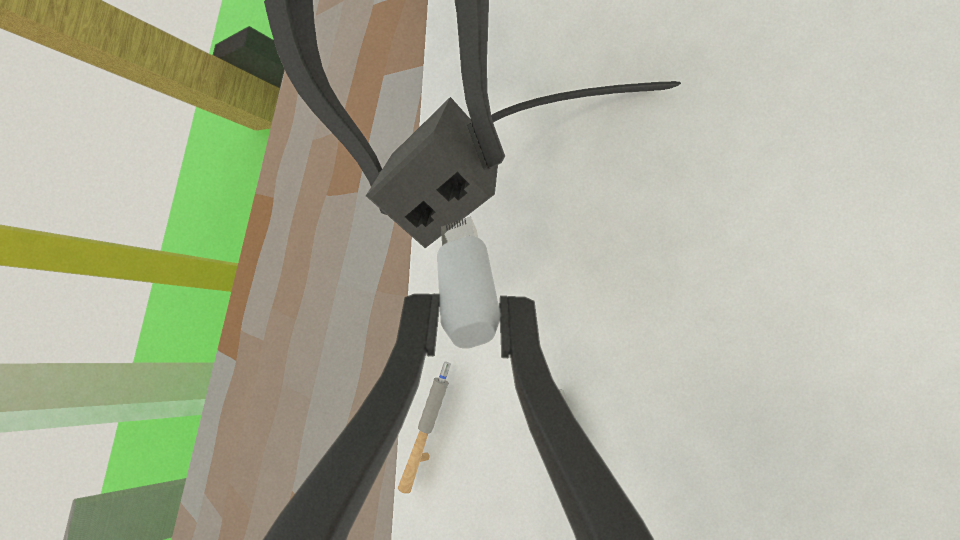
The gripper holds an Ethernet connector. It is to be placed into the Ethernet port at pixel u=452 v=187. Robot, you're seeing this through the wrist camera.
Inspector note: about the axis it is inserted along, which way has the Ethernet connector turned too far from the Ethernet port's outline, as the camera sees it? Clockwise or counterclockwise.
clockwise

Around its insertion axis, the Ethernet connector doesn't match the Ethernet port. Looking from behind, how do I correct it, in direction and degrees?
Counter-clockwise by 24°

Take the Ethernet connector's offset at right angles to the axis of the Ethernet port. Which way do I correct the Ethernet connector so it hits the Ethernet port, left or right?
left

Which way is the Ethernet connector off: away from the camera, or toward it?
away

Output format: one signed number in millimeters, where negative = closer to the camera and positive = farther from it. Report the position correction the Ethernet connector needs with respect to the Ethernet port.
-3.6

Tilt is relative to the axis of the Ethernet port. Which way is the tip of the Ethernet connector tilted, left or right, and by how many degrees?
Left, 11 degrees

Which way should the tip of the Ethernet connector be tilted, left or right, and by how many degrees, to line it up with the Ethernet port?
Right, 11 degrees
